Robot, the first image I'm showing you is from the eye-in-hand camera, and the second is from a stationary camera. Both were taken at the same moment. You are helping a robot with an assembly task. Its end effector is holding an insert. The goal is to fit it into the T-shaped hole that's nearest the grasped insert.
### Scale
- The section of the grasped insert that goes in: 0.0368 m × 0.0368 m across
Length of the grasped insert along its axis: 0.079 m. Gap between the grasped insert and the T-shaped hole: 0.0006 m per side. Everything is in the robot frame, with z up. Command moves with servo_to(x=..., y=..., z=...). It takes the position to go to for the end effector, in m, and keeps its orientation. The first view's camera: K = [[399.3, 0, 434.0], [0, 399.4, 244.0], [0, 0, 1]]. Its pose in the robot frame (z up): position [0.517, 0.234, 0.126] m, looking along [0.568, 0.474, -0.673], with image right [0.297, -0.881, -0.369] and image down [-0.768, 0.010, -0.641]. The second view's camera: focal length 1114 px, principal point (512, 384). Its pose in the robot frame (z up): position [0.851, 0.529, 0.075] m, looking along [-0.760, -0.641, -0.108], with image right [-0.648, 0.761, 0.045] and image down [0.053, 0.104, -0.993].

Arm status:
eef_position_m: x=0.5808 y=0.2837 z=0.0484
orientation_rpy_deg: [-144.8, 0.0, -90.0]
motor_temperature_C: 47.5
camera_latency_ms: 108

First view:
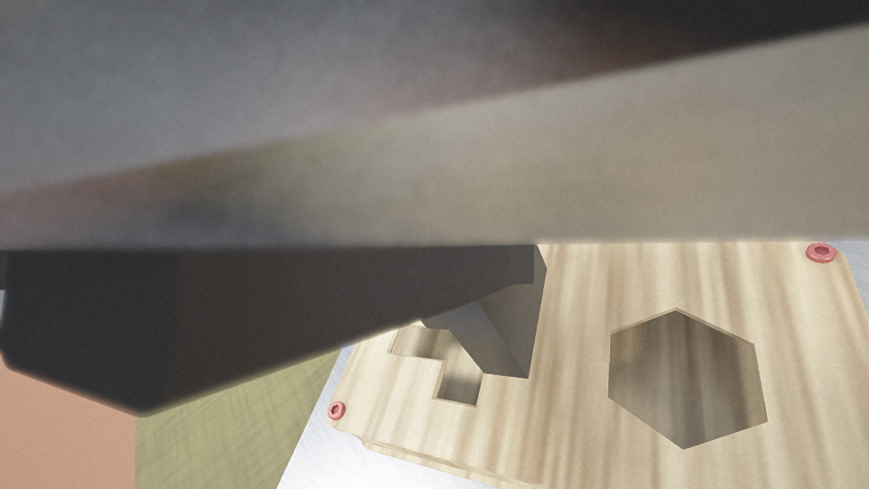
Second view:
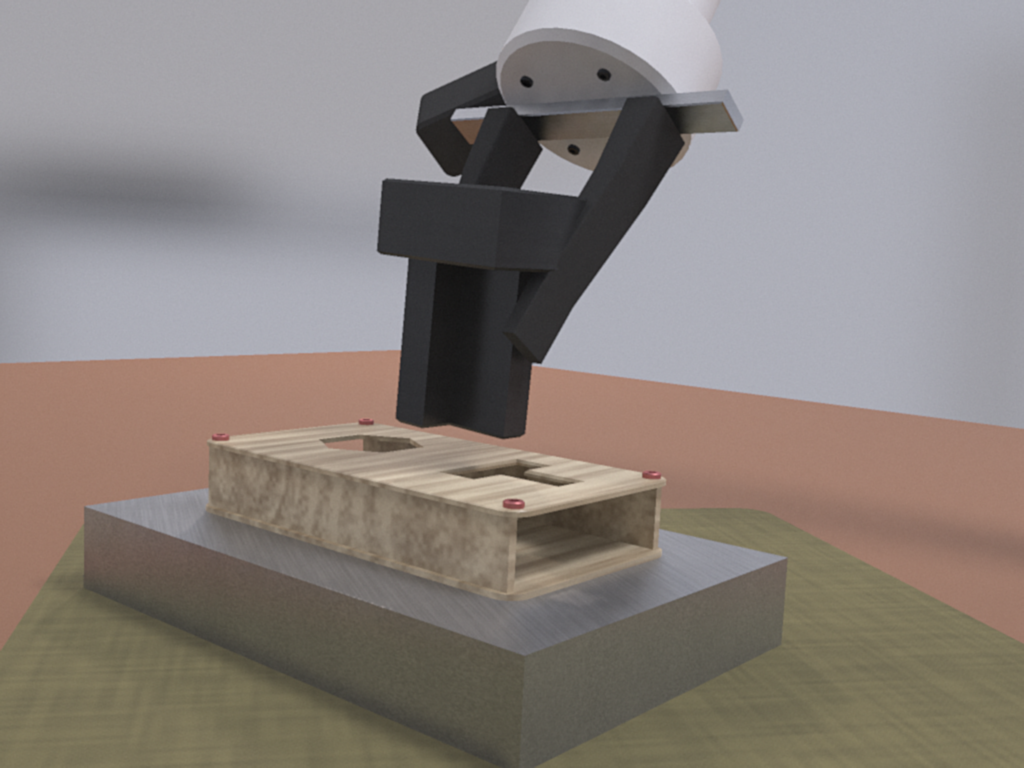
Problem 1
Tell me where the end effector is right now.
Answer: x=0.5808 y=0.2837 z=0.0484
